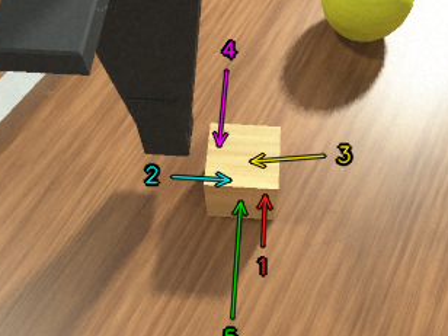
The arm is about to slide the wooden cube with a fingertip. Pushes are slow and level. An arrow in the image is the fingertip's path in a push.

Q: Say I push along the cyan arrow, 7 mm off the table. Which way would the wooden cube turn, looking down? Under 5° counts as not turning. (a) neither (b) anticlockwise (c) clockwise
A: a
